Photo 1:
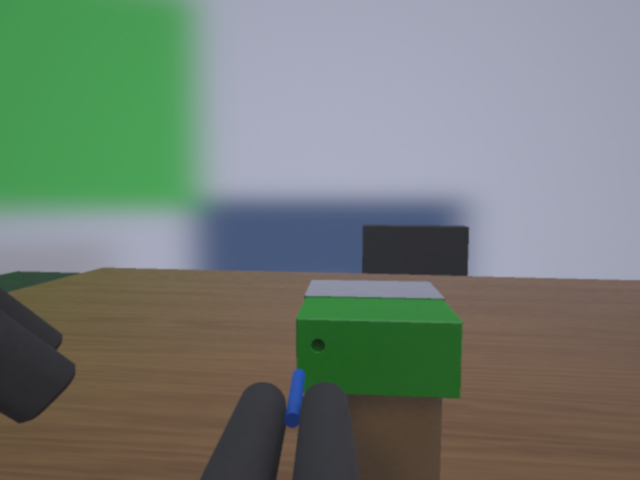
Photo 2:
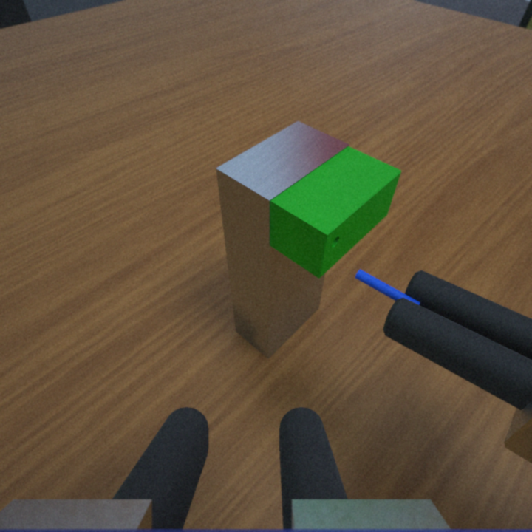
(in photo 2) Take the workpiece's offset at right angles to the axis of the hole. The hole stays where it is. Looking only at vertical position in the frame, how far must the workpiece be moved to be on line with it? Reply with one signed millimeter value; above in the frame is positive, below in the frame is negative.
+7 mm

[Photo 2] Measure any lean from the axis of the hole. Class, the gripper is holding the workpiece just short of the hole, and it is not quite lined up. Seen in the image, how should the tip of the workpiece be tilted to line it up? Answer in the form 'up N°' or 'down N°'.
up 3°

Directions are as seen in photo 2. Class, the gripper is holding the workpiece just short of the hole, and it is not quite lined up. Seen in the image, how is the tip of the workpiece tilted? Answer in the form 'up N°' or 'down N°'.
down 3°

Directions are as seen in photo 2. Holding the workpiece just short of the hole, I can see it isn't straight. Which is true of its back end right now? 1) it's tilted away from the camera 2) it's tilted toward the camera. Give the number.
1

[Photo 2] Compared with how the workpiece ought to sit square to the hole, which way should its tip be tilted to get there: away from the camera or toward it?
Away from the camera
